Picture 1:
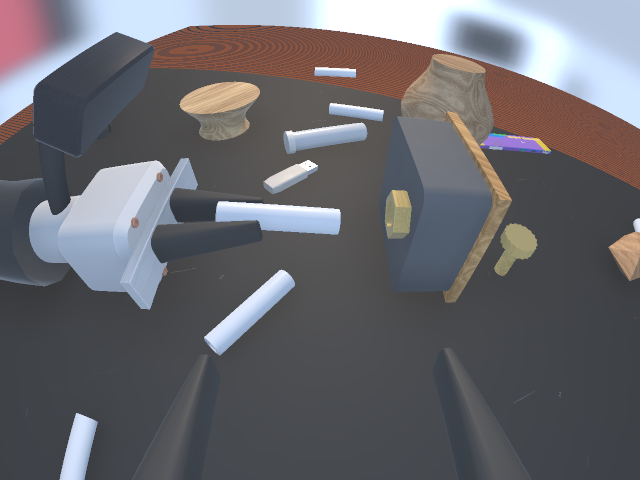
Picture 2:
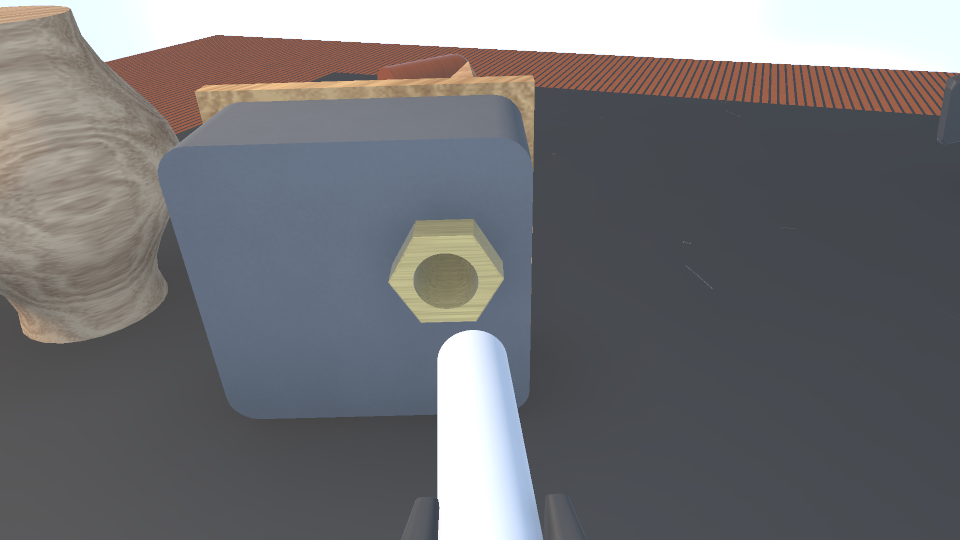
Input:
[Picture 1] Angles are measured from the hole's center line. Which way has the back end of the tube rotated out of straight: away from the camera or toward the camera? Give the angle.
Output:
Toward the camera, 7°
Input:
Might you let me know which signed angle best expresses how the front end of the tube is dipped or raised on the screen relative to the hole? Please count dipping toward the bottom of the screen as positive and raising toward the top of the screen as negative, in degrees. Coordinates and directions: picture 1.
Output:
+3°
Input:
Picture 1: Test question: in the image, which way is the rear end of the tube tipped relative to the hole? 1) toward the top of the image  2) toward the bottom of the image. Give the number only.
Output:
1
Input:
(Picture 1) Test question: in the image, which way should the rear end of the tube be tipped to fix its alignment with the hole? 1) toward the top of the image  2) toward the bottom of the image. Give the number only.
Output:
2
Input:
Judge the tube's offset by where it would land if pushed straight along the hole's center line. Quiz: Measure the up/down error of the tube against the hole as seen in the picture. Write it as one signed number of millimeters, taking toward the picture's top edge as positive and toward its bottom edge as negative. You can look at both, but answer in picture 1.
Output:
-4.5 mm
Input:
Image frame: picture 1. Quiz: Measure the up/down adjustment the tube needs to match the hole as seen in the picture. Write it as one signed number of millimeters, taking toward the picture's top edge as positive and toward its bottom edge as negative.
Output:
+4.5 mm
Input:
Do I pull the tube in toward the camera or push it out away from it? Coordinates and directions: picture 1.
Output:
Push it out away from the camera, 3.8 mm.
